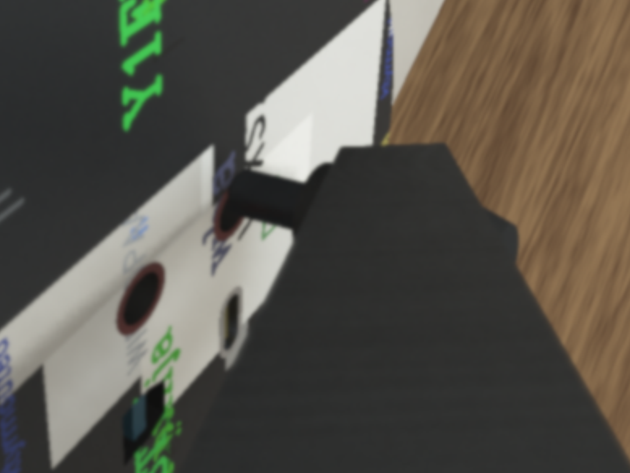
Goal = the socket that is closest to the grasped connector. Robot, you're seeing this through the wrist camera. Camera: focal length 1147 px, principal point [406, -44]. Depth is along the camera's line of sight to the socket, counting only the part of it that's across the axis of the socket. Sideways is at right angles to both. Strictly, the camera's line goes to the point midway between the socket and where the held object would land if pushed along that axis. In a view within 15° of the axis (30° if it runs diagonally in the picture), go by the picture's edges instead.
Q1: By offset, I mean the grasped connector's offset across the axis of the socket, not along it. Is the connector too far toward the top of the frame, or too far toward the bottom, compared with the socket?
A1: Too far toward the top
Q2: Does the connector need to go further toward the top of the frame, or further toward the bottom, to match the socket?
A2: Further toward the bottom
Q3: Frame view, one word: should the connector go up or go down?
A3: down
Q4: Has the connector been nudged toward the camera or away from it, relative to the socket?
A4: Toward it
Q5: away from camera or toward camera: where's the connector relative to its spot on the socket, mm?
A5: toward camera, 4.9 mm
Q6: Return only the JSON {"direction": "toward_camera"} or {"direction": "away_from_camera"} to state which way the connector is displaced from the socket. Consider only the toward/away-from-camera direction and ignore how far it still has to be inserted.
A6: {"direction": "toward_camera"}
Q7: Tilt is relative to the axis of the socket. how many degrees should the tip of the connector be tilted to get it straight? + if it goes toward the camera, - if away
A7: +7°
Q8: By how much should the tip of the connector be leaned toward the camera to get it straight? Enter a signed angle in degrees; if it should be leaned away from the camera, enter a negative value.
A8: 7°
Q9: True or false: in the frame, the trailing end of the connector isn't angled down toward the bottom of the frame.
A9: True
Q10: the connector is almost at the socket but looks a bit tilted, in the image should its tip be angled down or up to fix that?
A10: its tip should be angled up.
